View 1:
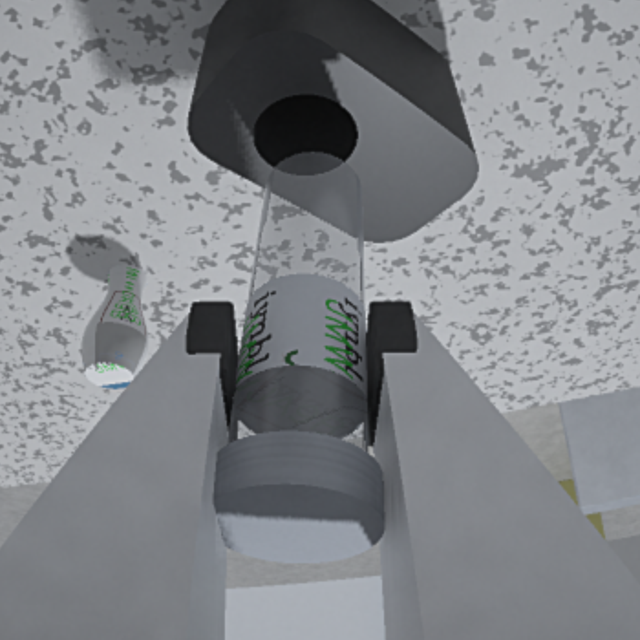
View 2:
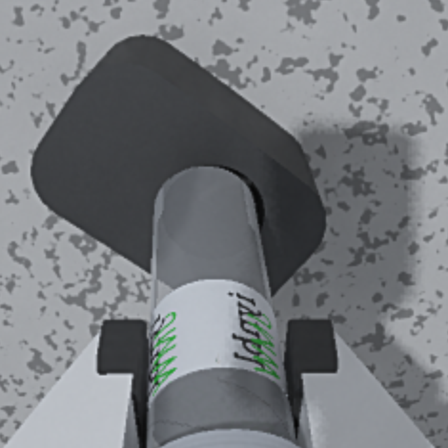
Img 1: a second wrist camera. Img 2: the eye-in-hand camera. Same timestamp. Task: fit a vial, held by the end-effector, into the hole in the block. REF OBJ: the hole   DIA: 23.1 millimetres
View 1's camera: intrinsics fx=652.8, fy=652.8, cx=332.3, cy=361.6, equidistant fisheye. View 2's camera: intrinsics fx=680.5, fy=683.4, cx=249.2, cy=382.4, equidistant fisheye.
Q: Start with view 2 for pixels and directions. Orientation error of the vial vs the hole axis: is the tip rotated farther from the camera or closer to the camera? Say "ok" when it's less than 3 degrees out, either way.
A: closer
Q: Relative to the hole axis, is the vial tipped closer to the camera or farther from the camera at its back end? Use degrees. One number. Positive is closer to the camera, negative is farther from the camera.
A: -8
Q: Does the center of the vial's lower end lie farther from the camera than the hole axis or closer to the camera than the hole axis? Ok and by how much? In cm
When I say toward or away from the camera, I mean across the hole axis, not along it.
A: 0.59 cm closer
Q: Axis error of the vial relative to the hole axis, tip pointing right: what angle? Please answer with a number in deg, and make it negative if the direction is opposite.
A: -3
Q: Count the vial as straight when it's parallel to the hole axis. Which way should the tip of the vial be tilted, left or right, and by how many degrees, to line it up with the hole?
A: Right, 3 degrees
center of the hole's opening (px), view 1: [305, 136]
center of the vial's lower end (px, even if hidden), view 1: [313, 190]
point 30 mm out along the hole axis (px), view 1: [305, 235]
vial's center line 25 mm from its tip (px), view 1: [308, 267]
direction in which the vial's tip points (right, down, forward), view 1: [0.02, -0.76, 0.65]
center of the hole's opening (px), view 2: [213, 213]
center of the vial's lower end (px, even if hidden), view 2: [204, 208]
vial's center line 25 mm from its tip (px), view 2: [209, 281]
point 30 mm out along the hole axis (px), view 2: [212, 277]
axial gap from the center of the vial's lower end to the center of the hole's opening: 1.10 cm
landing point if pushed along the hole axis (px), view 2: [205, 188]
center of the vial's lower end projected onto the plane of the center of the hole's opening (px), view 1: [313, 157]
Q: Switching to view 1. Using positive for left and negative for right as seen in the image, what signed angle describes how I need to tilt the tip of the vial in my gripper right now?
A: 3°
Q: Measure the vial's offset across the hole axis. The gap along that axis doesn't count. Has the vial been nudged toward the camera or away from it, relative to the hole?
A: Away from it
